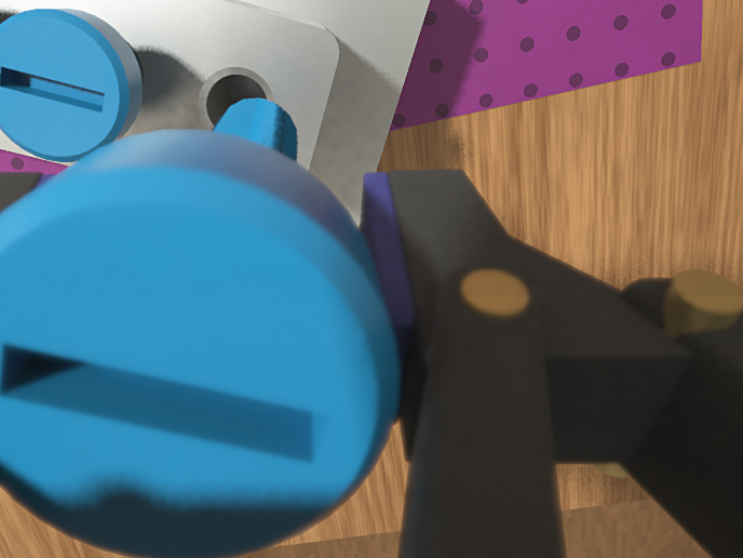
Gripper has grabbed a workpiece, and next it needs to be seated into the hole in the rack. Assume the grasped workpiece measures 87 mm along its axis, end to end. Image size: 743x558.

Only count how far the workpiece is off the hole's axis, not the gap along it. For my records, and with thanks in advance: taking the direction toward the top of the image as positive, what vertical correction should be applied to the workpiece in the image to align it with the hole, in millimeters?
-0.6 mm
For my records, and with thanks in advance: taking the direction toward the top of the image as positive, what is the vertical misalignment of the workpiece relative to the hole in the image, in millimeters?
+0.6 mm
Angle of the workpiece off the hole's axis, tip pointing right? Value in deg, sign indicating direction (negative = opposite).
0
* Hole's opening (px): (236, 107)
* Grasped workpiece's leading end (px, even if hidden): (257, 138)
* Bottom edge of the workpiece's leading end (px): (257, 175)
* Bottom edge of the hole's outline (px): (237, 138)
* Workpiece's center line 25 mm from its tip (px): (246, 169)
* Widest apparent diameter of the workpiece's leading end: 76 px
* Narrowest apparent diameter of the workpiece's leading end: 73 px
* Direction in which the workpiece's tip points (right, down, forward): [0.01, -0.39, 0.92]
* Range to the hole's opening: 16.6 cm
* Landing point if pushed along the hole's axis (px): (268, 105)
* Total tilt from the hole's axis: 0 degrees
